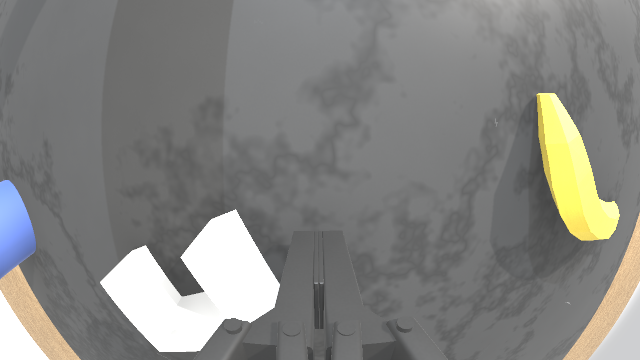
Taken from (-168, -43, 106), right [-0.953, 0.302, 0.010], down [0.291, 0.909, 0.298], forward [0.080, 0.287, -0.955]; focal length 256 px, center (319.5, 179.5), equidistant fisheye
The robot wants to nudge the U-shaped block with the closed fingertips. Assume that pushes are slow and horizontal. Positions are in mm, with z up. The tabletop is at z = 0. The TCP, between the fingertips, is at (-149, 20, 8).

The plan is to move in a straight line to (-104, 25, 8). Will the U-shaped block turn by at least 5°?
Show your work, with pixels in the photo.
The push goes from (318, 253) to (236, 279).
In the photo, it goes mostly left.
The center of mass is at (196, 301). Projected to the push's height, it's at (201, 291).
The push's line passes through the center of mass.
Pushing left, through the center of mass, slides it with almost no turn.
Answer: No
